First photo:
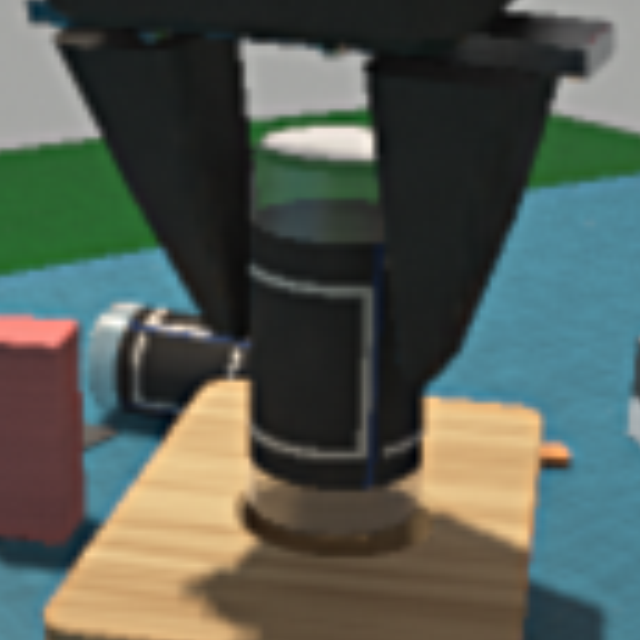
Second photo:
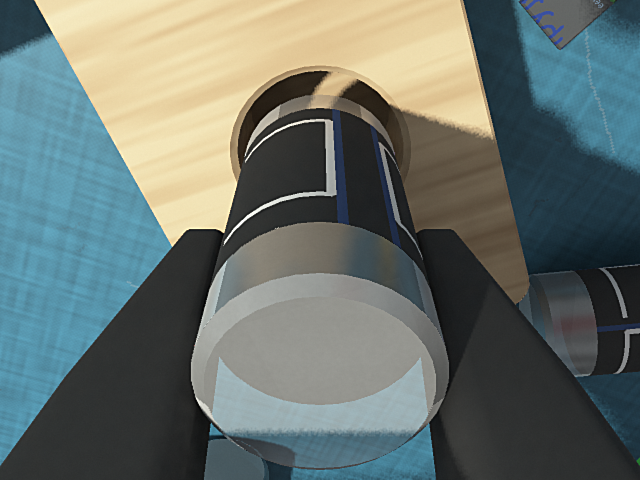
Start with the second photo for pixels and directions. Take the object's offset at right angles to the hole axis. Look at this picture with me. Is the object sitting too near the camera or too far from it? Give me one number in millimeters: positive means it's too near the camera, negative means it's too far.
-1.3 mm

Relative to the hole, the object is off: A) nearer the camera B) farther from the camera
B
